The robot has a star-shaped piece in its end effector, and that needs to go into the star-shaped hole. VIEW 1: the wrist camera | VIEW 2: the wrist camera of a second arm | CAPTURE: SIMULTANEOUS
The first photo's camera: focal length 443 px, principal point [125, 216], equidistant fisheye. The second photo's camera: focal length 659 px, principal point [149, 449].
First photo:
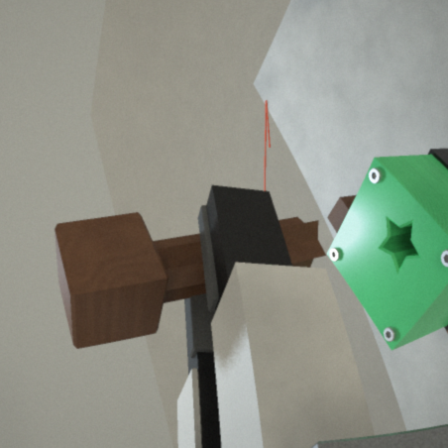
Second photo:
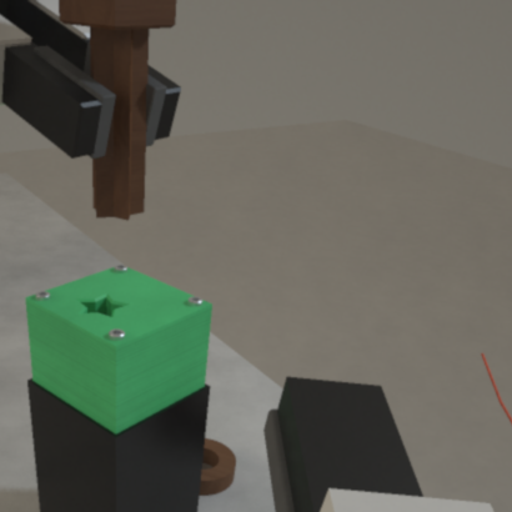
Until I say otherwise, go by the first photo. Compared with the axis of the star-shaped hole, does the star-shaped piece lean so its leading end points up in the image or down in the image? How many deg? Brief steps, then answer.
Leading end at [308, 241]
50 mm back along its center line: [183, 267]
If it were straight, that would be at [182, 262]
The difference has a component of 4.2 px down in the image
At about 3.14 px/mm, that's 4.2 / 3.14 = 1.3 mm
Its tail end leans asin(1.3 / 50) = 1° that way, so its leading end points up in the image
So: up, 1°

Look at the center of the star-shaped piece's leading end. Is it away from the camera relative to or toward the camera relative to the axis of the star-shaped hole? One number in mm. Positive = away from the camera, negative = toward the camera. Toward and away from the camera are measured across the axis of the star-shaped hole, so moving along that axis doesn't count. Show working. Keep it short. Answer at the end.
The first photo: leading end at [308, 241], star-shaped hole at [398, 243]
The second photo: leading end at [116, 212], star-shaped hole at [101, 305]
Let g be the gap along the axis, d the offset away from the first photo's camera, and s the offset downward in the first photo
s ≈ -7.5 mm
In the first photo it looks 32.6 mm out along the axis: 0.67 g + 0.75 d + 0.02 s = 32.6
In the second photo it looks 6.7 mm across the axis (right is positive): 1.0 d - 0.05 s = 6.7
Solving: g = 41.8 mm, d = 6.3 mm
So: 6.3
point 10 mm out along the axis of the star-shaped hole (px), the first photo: [383, 246]
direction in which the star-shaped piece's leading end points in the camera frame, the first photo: [0.96, -0.14, 0.24]
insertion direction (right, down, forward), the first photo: [0.96, -0.11, 0.24]
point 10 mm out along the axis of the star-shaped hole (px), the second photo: [100, 283]
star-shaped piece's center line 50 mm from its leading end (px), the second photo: [117, 64]
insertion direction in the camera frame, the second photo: [-0.03, 0.79, 0.61]
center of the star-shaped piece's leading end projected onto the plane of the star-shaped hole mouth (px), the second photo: [116, 312]
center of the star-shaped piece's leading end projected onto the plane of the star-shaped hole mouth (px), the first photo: [385, 227]
